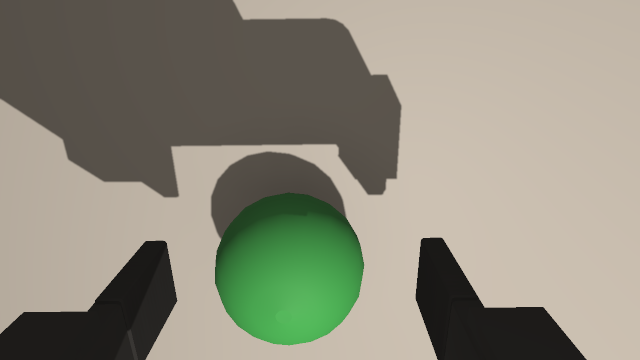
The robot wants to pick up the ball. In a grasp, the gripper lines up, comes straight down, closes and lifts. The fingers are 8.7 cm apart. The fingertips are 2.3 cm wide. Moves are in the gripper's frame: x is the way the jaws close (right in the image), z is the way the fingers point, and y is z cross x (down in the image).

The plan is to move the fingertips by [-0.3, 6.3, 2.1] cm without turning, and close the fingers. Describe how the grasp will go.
The fingers miss it, and close on air.

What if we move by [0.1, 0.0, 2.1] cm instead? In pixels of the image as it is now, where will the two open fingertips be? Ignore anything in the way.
[193, 241] and [406, 239]

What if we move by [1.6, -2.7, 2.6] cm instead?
[226, 175] and [446, 172]

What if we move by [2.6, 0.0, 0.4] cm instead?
[248, 264] and [486, 261]

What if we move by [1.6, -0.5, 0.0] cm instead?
[214, 258] and [463, 255]

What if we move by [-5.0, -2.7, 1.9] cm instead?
[45, 183] and [276, 180]

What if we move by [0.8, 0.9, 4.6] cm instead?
[226, 231] and [408, 229]
